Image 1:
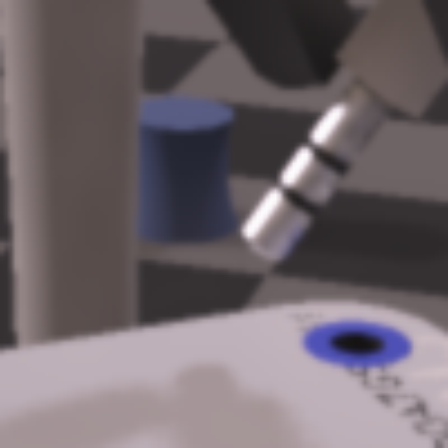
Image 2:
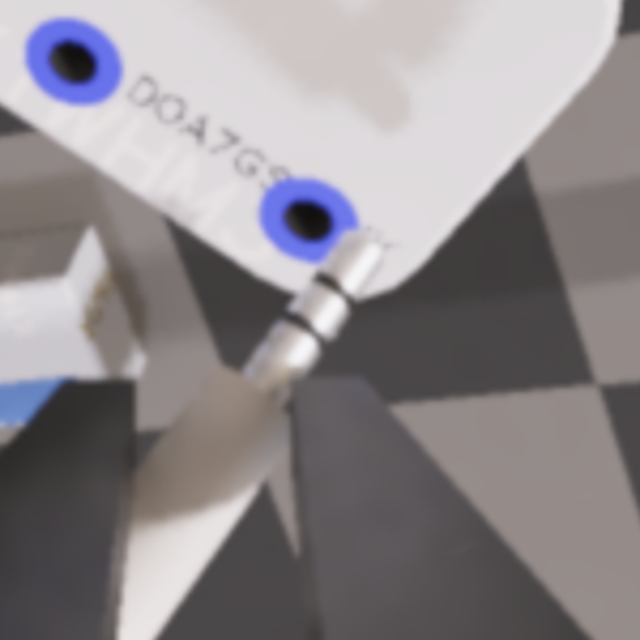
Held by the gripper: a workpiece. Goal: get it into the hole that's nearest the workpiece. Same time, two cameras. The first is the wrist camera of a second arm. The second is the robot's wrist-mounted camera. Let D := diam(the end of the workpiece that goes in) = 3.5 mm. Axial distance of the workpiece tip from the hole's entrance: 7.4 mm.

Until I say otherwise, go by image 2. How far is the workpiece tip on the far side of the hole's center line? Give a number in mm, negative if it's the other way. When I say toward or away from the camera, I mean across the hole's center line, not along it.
-6

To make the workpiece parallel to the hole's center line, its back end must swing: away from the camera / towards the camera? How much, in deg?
29° towards

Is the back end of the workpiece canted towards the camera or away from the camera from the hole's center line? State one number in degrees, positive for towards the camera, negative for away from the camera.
-29

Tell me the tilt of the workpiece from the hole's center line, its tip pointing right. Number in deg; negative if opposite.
18
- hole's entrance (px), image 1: (357, 344)
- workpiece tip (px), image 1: (259, 249)
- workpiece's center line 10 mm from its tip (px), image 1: (343, 134)
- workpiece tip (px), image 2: (367, 242)
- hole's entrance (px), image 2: (308, 220)
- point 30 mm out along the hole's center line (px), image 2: (213, 512)
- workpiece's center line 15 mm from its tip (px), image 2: (244, 413)
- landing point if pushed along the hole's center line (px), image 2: (384, 181)
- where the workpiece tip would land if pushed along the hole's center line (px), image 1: (256, 345)
